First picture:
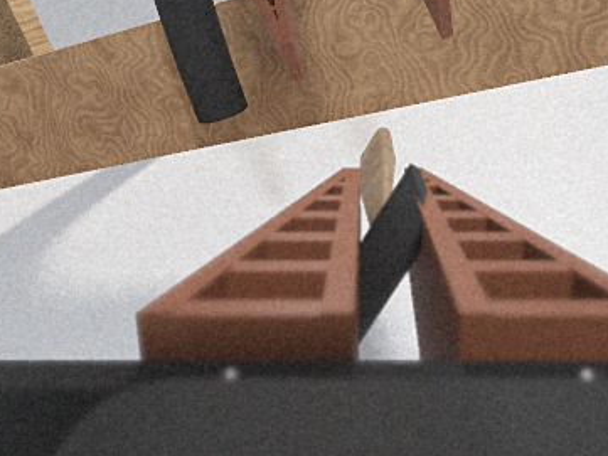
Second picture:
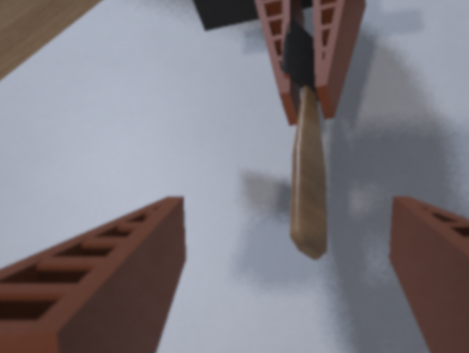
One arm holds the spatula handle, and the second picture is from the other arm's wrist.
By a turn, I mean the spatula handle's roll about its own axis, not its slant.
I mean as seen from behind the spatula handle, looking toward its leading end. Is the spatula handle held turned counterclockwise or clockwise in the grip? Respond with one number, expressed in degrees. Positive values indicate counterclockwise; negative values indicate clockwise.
-30.8
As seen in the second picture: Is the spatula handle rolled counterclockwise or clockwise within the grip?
Counterclockwise
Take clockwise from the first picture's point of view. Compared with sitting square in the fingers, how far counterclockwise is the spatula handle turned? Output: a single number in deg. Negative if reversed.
-30.8
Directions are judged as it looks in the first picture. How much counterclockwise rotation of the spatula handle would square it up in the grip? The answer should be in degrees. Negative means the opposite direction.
30.8
